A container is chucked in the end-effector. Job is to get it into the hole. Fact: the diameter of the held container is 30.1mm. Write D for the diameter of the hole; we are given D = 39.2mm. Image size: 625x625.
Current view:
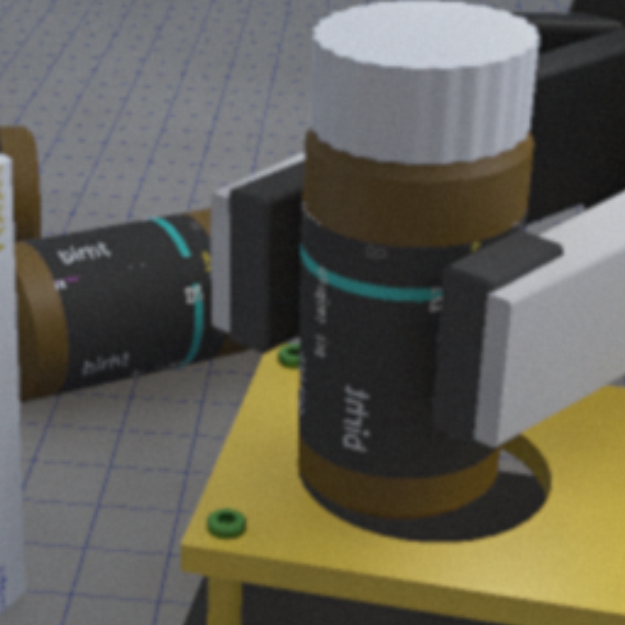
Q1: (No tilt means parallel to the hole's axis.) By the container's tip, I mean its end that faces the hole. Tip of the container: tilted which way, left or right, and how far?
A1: 2° to the right

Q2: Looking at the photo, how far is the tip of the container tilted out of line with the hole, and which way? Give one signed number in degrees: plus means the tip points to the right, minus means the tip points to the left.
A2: 2°

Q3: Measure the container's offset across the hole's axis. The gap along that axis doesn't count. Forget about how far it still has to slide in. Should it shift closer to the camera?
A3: No

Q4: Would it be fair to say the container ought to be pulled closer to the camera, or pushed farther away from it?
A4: pushed

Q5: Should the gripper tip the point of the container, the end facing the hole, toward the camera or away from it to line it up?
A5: Away from it

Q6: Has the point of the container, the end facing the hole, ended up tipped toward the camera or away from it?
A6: Toward the camera

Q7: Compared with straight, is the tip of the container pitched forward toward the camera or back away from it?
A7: The tip is pitched forward toward the camera.

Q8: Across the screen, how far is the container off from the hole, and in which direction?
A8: 4.0 mm to the left

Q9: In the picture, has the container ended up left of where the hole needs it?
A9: Yes
